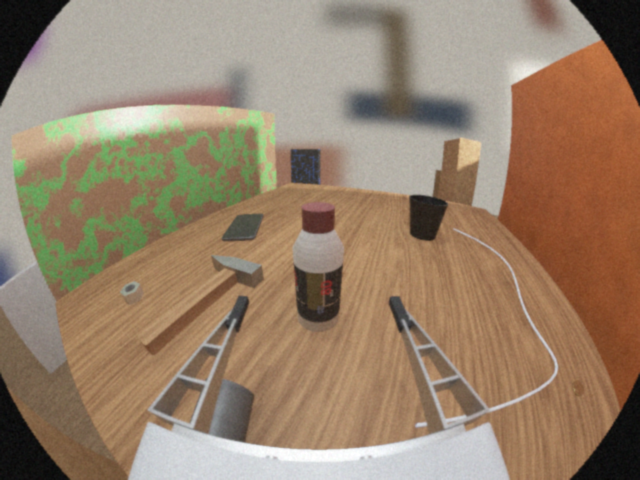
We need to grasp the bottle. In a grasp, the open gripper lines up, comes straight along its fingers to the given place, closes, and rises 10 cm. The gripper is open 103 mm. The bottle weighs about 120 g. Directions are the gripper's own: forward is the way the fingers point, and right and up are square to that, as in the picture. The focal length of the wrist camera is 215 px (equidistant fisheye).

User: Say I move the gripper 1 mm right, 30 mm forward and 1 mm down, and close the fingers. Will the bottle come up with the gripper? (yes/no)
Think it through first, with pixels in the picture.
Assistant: Open fingertips: [259, 277] and [380, 277]
Their height above the table: 71 mm
Way in: clear.
Between the pads: nothing. They close 2 mm short of it.
Answer: no
